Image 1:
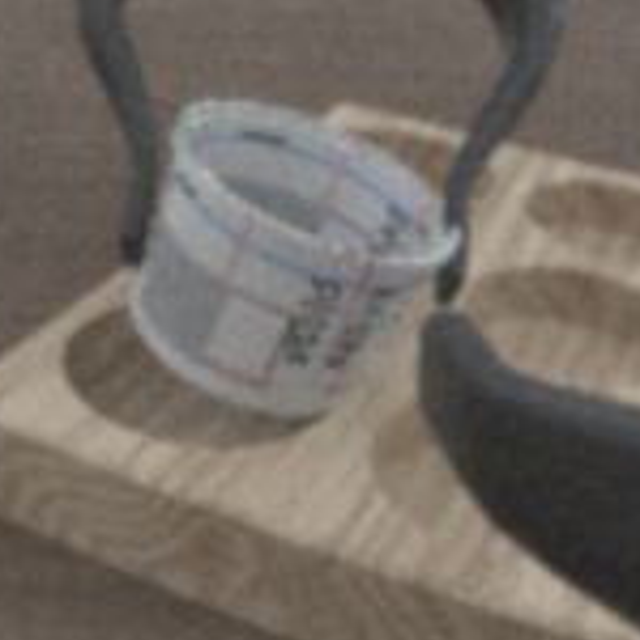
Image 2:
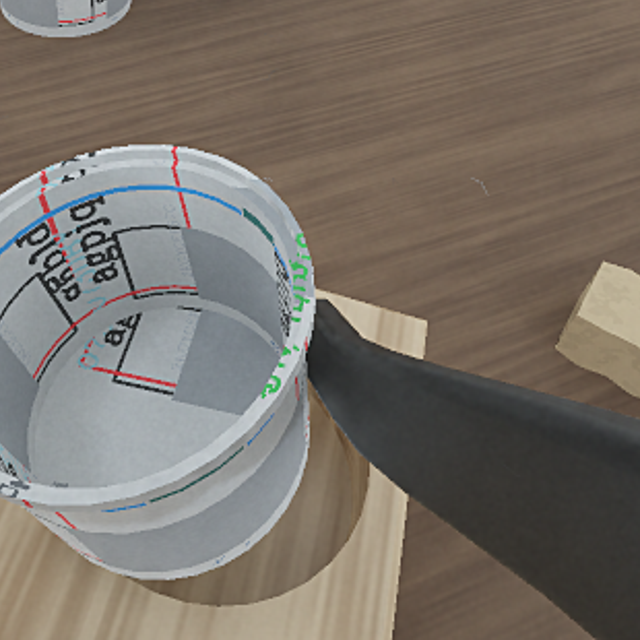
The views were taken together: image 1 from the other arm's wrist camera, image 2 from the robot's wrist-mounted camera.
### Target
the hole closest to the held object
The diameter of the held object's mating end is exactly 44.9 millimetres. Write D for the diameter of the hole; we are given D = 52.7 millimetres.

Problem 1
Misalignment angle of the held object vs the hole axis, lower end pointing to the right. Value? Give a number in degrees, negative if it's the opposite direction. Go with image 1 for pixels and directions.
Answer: -15

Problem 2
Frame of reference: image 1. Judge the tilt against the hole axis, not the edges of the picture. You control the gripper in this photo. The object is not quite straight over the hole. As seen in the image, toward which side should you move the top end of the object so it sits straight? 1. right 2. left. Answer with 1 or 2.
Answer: 2

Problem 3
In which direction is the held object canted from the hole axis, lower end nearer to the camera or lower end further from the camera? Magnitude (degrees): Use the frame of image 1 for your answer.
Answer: Further, 1 degree

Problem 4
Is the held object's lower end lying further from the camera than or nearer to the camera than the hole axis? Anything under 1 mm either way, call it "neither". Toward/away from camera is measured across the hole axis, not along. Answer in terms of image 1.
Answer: Further

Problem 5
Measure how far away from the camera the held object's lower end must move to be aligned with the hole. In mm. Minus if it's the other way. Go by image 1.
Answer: -2.3
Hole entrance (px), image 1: [201, 366]
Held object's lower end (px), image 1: [244, 337]
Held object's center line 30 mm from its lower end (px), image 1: [306, 205]
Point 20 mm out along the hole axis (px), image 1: [212, 274]
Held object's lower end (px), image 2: [164, 424]
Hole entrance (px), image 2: [206, 429]
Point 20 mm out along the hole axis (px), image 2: [215, 364]
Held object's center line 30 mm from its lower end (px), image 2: [112, 318]
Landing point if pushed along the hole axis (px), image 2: [163, 443]
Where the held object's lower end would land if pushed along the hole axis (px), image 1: [240, 364]
